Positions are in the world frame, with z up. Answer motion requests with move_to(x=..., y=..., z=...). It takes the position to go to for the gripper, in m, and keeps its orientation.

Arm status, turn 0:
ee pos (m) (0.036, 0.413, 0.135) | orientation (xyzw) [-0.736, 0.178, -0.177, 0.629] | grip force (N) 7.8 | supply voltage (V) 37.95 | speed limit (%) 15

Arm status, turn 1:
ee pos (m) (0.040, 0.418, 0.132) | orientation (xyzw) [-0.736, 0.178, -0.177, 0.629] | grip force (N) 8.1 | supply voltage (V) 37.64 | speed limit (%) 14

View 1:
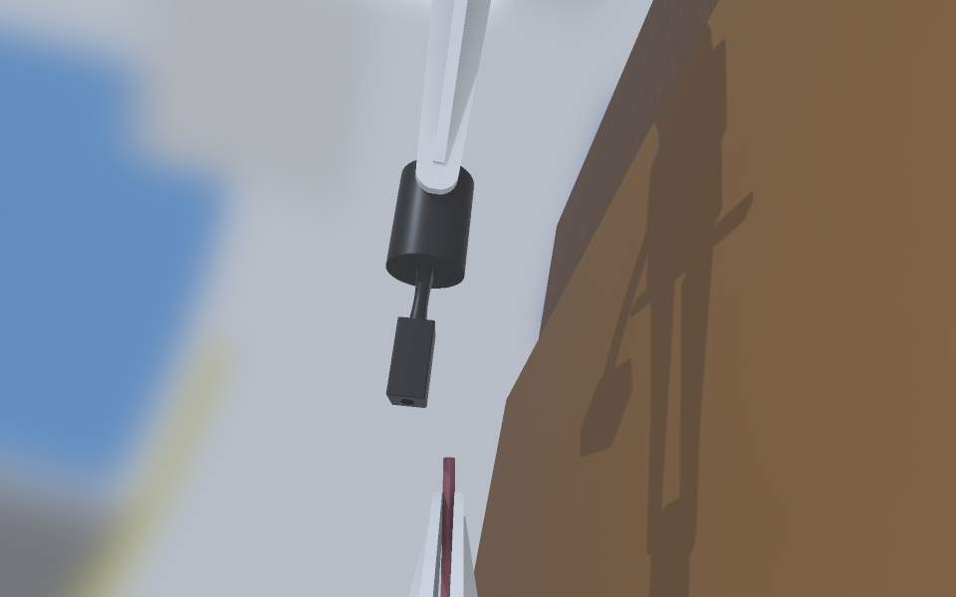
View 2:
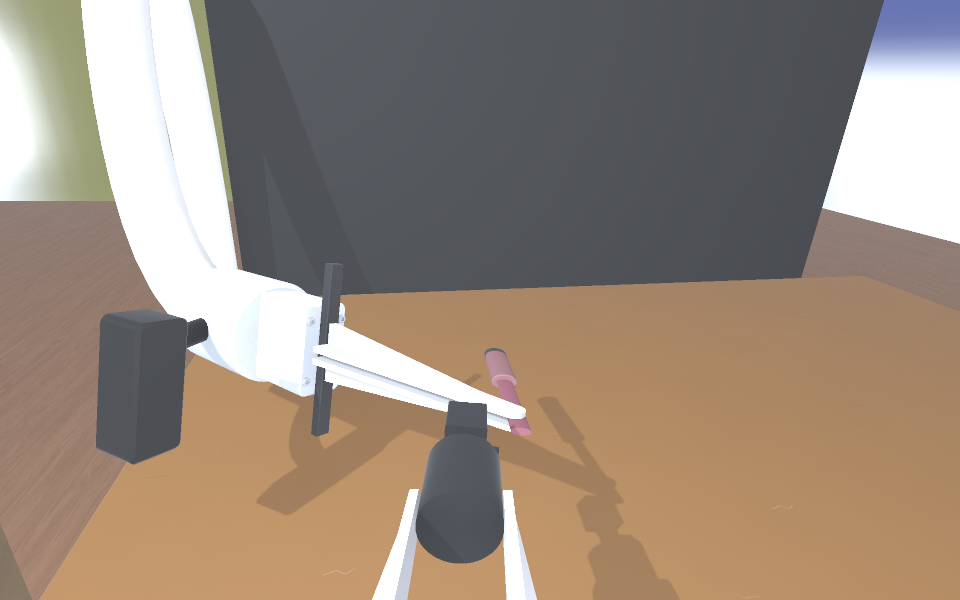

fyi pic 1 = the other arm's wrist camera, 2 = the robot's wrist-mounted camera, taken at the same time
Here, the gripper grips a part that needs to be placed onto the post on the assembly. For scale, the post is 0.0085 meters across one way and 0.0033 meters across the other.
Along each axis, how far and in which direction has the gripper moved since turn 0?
(0.004, 0.005, -0.003)

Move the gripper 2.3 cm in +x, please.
move_to(x=0.063, y=0.418, z=0.132)
